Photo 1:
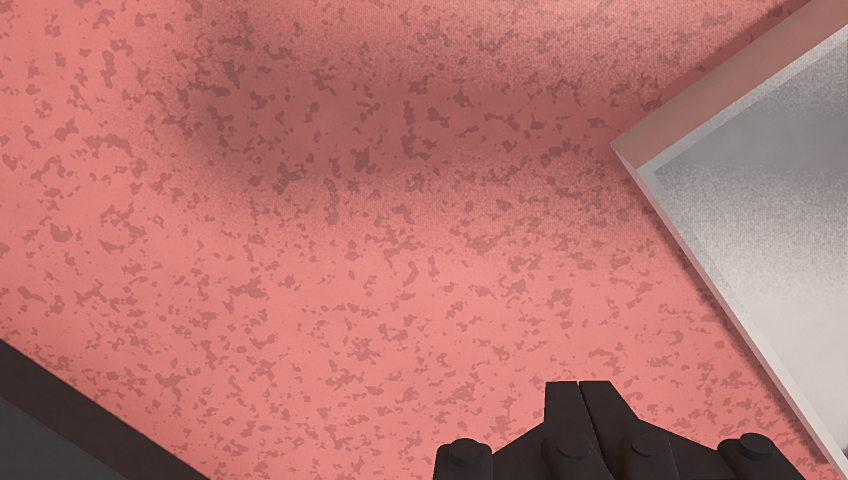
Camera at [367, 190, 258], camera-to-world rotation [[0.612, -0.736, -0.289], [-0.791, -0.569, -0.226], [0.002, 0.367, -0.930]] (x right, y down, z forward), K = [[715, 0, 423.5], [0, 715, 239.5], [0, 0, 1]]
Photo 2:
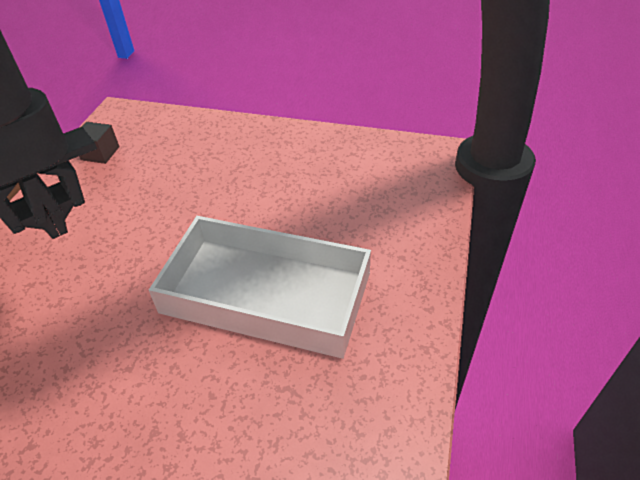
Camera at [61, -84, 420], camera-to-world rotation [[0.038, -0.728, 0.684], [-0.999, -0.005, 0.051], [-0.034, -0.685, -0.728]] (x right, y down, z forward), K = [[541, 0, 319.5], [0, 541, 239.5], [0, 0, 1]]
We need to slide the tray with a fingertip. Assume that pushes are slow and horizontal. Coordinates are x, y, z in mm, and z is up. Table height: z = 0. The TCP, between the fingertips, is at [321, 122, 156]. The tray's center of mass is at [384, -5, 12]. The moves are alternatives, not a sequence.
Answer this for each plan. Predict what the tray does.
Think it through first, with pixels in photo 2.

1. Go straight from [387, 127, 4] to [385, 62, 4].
Center of mass: [265, 285]
Path: [134, 287] to [198, 288]
The line of the push goes through the center of mass.
That leaves almost no lever to turn it.
Answer: It slides along with almost no turn.

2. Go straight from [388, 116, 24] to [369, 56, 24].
Center of mass: [265, 285]
Path: [139, 273] to [197, 289]
Looking along the push, its line passes 32 mm right of the center of mass.
Pushing on the right turns it counterclockwise.
Answer: It slides, and turns counterclockwise by about 10° (seen from above).
